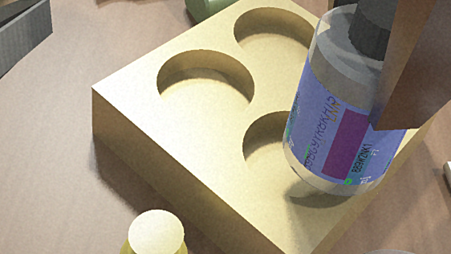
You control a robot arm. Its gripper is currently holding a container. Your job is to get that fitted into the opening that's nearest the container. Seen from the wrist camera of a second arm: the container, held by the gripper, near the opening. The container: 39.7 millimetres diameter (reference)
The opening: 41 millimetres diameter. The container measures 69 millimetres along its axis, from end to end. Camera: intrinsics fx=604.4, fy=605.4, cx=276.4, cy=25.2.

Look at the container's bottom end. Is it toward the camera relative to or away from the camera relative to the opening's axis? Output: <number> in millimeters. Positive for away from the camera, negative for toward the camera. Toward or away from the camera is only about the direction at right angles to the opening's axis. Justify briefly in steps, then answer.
Lower end at (333,152), opening at (294,151)
Gap along the axis ≈ 9.0 mm
Pushed straight in, it lands at (328,167)
Its miss has a component of 2.9 px toward the camera
Scale that way ≈ 2.04 px/mm
Offset = 2.9 / 2.04 = 1.4 mm
Answer: -1.4
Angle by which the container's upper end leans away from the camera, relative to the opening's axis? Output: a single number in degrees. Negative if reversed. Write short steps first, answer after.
If it were straight, the container would be seen about 41° from end-on
It's seen about 41° from end-on
Its upper end leans 41 - 41 = 0°
Answer: 0
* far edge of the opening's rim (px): (309,115)
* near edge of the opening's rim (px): (278,192)
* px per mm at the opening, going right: 2.6
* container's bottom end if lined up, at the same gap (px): (299,136)
